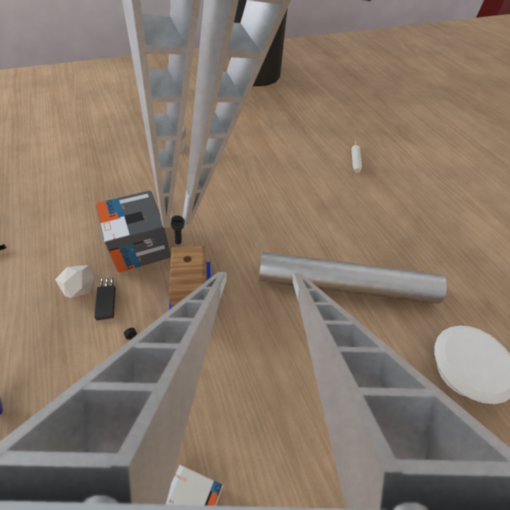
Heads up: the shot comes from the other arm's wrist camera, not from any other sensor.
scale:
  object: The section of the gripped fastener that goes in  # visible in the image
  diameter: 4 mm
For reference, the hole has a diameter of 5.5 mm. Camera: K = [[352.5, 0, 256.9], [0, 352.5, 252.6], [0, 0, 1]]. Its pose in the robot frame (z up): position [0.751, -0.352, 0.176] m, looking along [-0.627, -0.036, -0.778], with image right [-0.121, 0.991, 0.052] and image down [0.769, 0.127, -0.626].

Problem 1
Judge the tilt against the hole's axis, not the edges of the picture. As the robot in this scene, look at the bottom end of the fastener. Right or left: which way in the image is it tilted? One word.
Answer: left
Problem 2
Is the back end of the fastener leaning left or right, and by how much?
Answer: Right, 4°
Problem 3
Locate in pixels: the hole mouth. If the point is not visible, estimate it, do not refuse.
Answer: (187, 259)
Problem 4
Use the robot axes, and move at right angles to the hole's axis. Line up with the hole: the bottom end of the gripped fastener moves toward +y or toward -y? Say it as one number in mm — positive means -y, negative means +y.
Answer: -2.5
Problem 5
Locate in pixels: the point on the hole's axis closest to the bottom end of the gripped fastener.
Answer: (183, 237)
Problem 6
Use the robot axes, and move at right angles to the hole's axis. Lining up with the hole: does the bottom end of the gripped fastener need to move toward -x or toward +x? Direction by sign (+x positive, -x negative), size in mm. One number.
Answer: -4.0
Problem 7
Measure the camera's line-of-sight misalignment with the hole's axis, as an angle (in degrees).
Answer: 38
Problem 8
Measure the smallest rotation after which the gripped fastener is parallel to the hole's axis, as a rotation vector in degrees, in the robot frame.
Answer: [10, -14, 0]
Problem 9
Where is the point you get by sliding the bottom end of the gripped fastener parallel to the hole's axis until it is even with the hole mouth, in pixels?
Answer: (182, 263)
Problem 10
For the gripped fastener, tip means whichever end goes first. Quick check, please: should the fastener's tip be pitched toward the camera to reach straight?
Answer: Yes
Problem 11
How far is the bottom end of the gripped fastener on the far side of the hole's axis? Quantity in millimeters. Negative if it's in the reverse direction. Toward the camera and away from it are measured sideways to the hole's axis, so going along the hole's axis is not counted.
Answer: -2.7
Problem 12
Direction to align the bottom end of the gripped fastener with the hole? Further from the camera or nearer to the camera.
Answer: Further
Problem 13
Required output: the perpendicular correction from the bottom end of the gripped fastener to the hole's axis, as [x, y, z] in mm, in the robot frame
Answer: [-4.0, 2.5, 0.0]
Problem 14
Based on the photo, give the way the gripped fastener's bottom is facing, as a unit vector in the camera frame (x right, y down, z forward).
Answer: [-0.19, 0.39, 0.90]
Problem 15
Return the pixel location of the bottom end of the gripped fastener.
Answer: (178, 241)
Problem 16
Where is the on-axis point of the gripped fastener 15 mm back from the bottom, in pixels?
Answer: (177, 231)
